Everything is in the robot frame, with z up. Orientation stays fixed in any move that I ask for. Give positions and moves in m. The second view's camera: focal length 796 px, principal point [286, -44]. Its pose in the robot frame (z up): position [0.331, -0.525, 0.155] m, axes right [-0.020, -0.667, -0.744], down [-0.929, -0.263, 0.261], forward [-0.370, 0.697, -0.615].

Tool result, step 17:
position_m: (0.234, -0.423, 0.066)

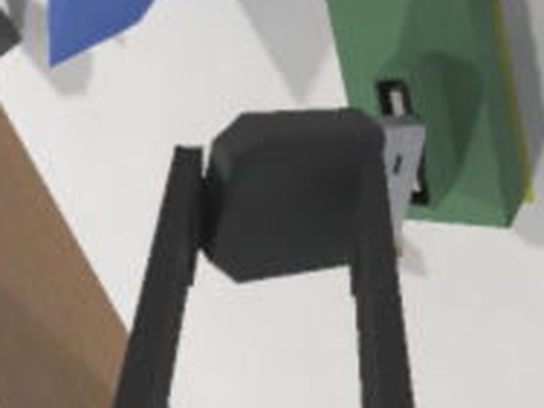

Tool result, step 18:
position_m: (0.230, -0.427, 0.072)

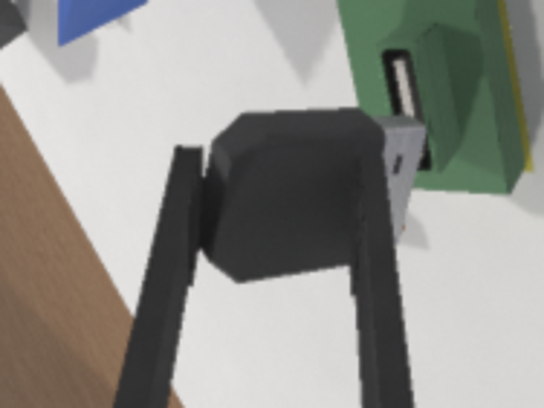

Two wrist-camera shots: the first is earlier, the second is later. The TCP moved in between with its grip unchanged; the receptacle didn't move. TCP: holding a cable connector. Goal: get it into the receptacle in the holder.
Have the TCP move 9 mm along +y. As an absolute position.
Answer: (0.230, -0.418, 0.072)
